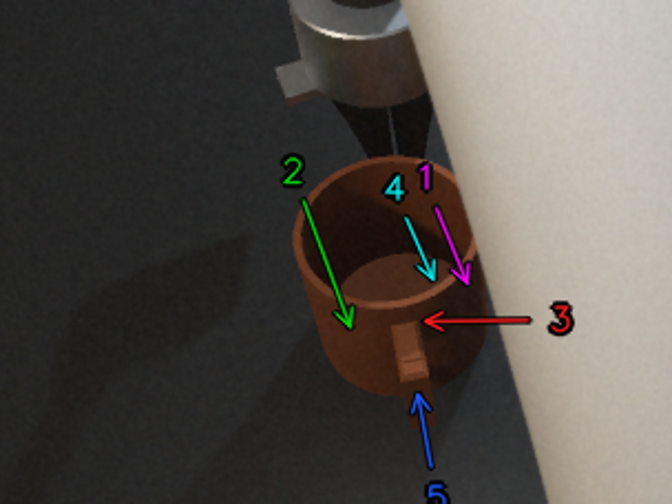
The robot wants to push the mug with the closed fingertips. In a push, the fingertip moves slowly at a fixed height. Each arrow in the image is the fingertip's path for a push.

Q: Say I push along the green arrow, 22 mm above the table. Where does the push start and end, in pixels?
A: From (303, 200) to (350, 326)

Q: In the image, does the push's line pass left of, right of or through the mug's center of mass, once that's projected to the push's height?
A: Left of it

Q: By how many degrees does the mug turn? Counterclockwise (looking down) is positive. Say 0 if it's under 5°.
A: 22
